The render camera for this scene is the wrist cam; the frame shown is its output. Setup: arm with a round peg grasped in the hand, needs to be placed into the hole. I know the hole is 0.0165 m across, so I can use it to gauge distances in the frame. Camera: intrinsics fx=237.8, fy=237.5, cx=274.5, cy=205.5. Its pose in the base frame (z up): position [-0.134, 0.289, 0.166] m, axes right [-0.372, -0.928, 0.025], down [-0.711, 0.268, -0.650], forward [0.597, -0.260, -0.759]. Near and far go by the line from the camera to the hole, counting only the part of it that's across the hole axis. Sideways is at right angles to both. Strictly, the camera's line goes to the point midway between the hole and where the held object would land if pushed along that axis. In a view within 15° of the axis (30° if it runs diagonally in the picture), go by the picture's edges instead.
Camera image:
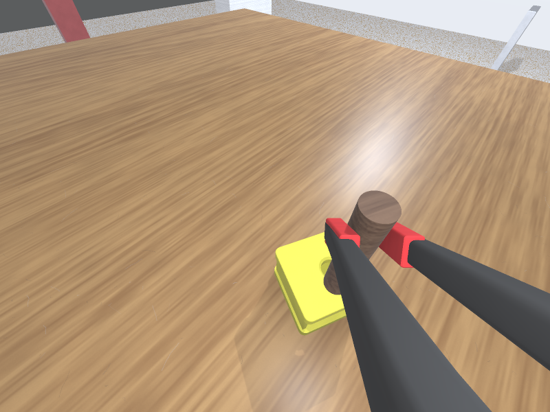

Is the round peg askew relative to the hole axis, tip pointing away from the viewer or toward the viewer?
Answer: Away
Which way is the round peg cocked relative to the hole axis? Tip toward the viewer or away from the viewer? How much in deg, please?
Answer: Away, 3 deg
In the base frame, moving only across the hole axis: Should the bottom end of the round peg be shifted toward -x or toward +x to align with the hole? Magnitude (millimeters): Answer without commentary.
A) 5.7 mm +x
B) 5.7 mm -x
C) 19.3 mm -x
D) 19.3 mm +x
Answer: D
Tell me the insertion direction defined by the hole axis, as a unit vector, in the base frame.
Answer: [0.00, 0.00, -1.00]
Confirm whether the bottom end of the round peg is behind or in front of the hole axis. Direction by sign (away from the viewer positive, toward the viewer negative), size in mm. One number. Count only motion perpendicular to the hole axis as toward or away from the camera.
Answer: -23.4
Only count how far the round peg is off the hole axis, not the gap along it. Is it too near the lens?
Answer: Yes
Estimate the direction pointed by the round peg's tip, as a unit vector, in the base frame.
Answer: [0.04, -0.04, -1.00]
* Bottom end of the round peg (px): (335, 282)
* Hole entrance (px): (331, 267)
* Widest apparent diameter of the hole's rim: 22 px
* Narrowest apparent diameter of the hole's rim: 18 px
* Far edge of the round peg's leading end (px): (340, 272)
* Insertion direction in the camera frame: [-0.03, 0.65, 0.76]
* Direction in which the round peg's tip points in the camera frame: [0.00, 0.61, 0.79]
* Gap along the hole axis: 27.2 mm
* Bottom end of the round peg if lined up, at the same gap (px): (339, 250)
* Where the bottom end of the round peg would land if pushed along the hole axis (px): (327, 297)
